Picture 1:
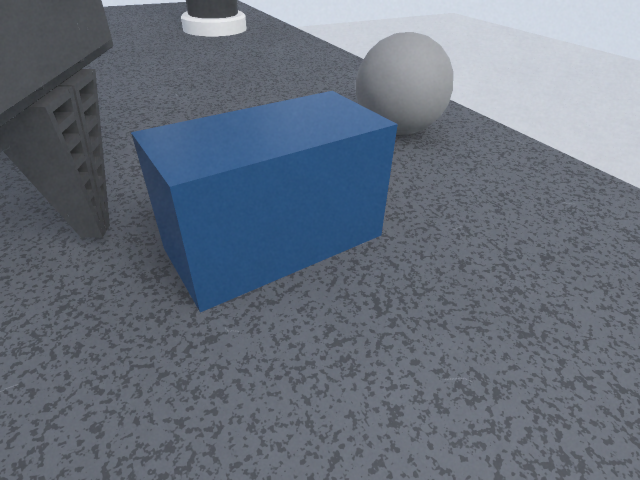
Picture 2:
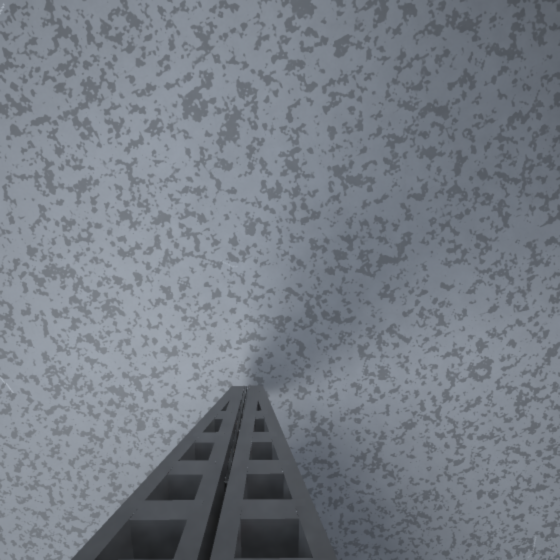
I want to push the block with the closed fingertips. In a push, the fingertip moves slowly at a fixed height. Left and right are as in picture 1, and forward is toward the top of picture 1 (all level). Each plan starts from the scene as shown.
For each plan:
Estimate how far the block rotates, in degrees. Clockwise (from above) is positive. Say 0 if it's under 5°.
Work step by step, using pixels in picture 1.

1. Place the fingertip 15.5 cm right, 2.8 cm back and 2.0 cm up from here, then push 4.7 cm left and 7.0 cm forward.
Center of mass: (272, 190)
Path: (421, 239) to (313, 159)
Looking along the push, its line passes 3.8 cm right of the center of mass.
Pushing on the right turns it counterclockwise.
Answer: -48

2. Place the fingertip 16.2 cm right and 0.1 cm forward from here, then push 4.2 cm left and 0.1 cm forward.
Center of mass: (272, 190)
Path: (417, 235) to (335, 232)
The line of the push goes through the center of mass.
The fingertip meets that side 54° from head-on, so it slides along it, and the force ends up right of the center of mass.
That turns it counterclockwise.
Answer: -6
